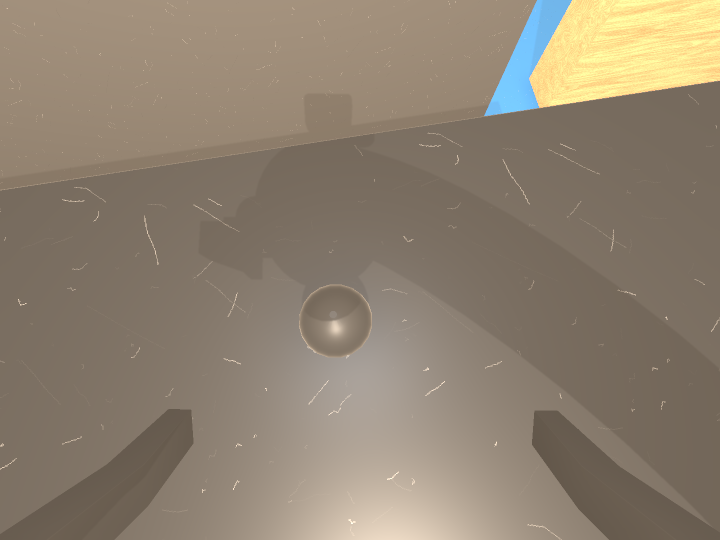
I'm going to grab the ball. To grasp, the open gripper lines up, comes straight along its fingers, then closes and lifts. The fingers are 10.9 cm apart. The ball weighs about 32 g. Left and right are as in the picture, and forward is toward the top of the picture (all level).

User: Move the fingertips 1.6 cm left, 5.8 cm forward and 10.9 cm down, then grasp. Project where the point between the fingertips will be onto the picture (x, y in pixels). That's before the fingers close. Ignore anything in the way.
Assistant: (336, 309)

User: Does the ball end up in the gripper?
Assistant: Yes
